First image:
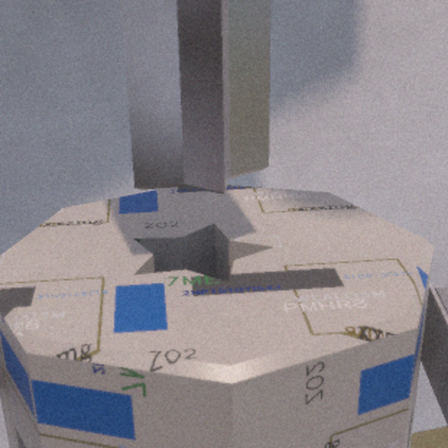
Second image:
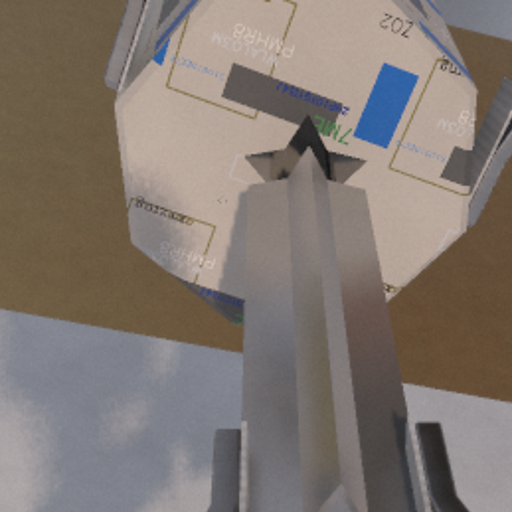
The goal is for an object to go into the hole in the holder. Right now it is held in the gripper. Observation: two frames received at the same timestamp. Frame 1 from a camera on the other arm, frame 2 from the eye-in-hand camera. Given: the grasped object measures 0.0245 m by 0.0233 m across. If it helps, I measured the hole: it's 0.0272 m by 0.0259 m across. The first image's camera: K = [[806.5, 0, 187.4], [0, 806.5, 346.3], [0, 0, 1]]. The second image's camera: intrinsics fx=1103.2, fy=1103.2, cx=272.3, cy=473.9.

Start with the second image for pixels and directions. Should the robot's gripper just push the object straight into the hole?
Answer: Yes. It's lined up and straight, so push it straight in.
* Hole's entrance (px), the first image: [196, 251]
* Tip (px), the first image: [194, 174]
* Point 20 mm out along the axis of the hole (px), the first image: [192, 142]
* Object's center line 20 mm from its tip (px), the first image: [190, 52]
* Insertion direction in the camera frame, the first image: [0.04, 0.87, 0.50]
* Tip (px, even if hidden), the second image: [305, 204]
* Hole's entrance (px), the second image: [304, 177]
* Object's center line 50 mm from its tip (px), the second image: [314, 320]
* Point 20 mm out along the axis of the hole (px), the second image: [307, 215]
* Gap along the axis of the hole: 14.5 mm
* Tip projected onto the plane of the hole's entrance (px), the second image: [303, 177]
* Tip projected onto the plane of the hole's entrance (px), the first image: [197, 251]
